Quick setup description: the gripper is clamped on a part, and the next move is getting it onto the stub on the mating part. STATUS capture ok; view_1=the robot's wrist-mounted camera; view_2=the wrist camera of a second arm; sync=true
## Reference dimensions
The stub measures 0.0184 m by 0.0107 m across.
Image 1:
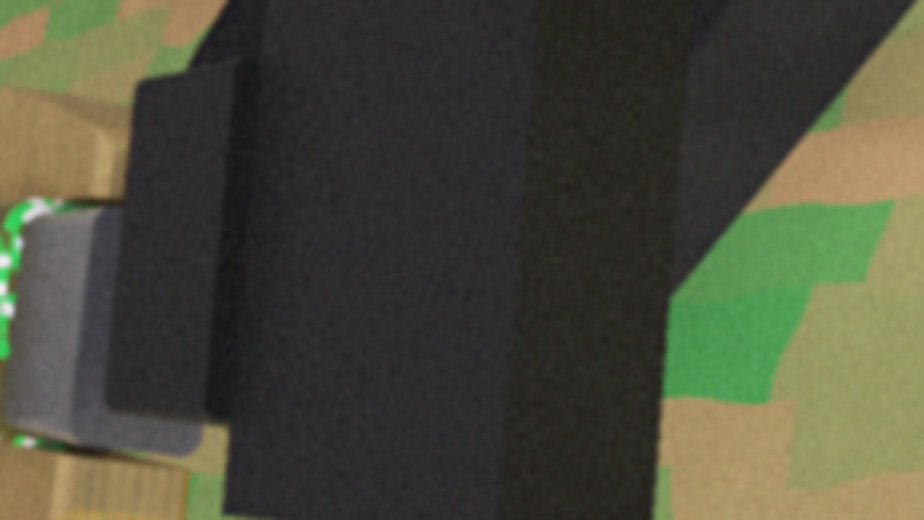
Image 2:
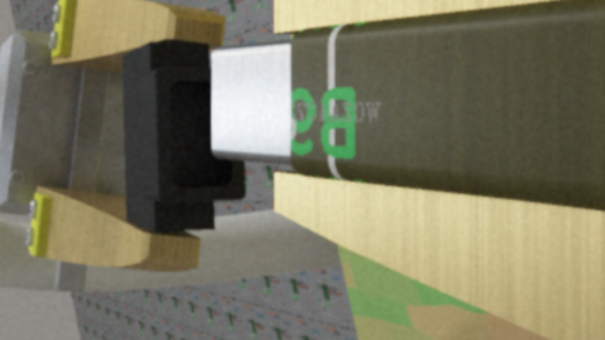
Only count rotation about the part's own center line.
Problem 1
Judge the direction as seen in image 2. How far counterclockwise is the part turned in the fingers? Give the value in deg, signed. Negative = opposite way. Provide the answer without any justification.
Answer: 7.8
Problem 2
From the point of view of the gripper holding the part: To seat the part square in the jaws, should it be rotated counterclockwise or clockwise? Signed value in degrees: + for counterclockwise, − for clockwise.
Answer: 7.8
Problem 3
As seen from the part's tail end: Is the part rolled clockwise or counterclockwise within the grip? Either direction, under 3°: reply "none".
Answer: Clockwise
